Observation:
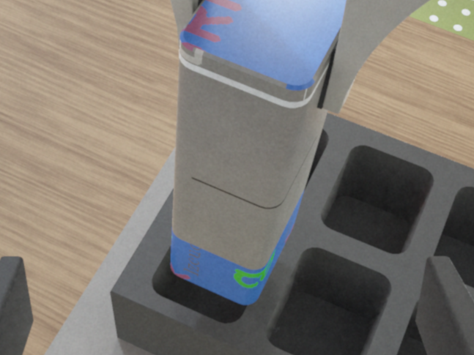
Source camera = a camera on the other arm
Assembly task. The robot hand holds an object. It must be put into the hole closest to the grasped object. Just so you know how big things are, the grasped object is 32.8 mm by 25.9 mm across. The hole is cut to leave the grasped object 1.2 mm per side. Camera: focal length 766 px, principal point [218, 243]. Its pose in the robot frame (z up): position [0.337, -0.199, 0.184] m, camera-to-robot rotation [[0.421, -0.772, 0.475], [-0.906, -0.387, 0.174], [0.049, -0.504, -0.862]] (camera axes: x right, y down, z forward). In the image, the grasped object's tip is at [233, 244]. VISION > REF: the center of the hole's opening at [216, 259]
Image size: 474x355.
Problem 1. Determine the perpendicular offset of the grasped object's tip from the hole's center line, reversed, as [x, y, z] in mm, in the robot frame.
[-0.6, 4.4, 0.0]
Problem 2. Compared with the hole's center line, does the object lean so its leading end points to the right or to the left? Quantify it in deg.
1° left
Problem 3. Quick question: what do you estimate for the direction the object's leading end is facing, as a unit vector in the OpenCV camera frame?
[-0.07, 0.51, 0.86]
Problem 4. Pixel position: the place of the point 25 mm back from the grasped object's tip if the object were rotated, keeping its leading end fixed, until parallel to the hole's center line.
[240, 194]
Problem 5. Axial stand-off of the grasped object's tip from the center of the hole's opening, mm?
11.6 mm
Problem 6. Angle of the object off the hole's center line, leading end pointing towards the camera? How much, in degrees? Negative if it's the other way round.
1
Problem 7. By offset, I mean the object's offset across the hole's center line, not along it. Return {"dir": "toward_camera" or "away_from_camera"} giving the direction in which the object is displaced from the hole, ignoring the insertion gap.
{"dir": "toward_camera"}
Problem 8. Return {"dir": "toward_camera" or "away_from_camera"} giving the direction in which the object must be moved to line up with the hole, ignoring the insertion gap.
{"dir": "away_from_camera"}
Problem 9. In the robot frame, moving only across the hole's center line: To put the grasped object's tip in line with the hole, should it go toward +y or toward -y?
+y
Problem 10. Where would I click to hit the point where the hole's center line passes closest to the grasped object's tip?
[218, 239]
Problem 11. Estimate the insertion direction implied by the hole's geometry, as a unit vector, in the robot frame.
[0.00, 0.00, -1.00]
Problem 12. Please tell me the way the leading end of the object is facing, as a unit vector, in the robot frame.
[-0.02, 0.02, -1.00]
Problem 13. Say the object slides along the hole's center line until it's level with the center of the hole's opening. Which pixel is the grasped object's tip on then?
[230, 264]
